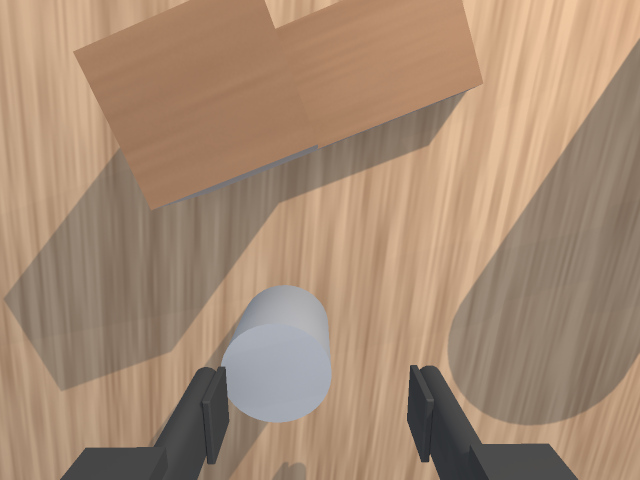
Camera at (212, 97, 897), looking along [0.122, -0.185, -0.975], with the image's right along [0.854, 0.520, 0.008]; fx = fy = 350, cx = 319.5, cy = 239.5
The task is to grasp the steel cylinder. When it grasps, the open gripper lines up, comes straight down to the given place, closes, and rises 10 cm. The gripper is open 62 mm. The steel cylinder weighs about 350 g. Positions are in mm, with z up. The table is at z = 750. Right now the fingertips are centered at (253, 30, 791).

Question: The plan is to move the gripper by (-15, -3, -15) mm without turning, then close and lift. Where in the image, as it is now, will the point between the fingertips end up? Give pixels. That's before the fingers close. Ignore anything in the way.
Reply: (279, 356)

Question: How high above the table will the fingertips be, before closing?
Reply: 26 mm

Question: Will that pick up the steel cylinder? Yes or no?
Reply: Yes

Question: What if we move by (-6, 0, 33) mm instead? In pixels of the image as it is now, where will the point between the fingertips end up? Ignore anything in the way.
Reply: (297, 468)

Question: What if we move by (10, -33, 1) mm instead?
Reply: (293, 476)
